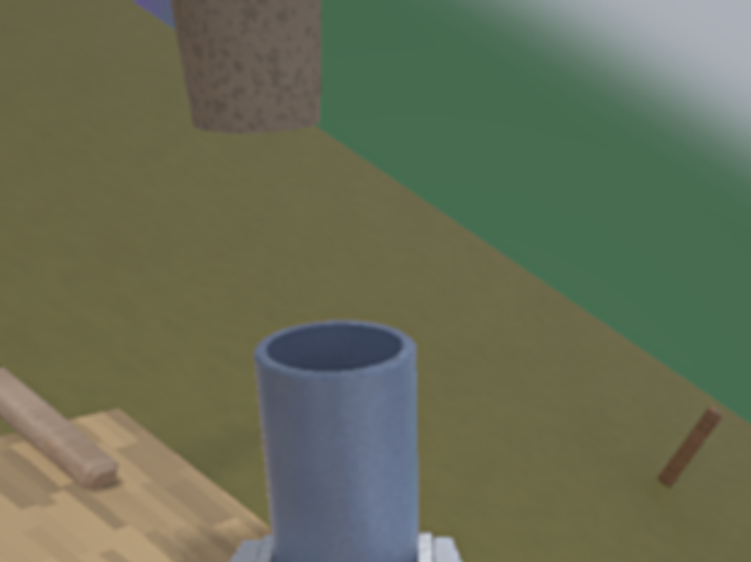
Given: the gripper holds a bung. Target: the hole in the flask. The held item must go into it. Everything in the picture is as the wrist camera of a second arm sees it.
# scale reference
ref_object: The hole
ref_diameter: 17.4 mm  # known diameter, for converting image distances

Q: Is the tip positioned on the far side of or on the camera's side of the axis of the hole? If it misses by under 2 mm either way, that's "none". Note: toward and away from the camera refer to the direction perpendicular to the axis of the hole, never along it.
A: none

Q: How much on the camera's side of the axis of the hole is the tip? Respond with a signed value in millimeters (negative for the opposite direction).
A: 1.2
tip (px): [256, 122]
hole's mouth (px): [334, 346]
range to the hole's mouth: 13.4 cm
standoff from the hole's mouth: 26.7 mm
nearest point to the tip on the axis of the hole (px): [321, 118]
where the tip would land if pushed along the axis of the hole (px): [277, 352]
